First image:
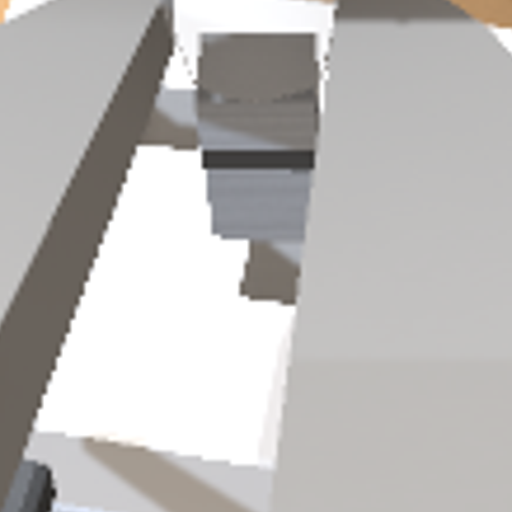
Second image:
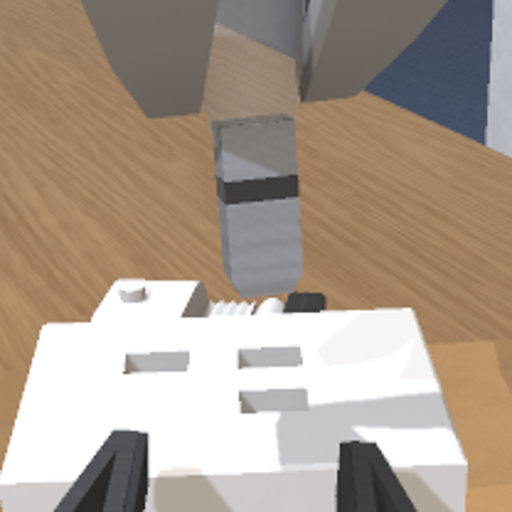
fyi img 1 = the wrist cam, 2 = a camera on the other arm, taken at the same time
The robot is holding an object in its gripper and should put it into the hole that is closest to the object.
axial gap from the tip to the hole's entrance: 18 mm

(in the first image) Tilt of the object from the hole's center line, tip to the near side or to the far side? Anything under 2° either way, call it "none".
near side

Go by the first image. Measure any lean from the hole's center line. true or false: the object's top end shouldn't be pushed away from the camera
true

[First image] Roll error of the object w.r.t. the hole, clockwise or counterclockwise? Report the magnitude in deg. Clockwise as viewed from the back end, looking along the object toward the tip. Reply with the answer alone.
counterclockwise, 9°
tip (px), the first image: [269, 217]
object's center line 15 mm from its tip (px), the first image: [261, 121]
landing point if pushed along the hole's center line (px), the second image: [267, 409]
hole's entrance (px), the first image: [293, 271]
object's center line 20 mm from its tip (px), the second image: [254, 142]

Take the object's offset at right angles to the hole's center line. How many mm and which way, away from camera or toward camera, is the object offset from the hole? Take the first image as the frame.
3 mm toward the camera.
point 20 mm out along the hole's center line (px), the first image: [285, 183]
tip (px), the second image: [264, 290]
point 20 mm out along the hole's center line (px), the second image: [270, 271]
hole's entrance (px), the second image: [273, 400]
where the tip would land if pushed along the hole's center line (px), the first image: [277, 296]
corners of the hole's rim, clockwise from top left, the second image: [238, 390], [306, 387], [310, 410], [239, 413]
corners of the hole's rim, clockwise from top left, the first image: [252, 230], [348, 245], [335, 313], [236, 297]

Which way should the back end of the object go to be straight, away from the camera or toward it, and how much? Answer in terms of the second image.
Toward the camera, 8 degrees.

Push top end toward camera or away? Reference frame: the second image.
toward
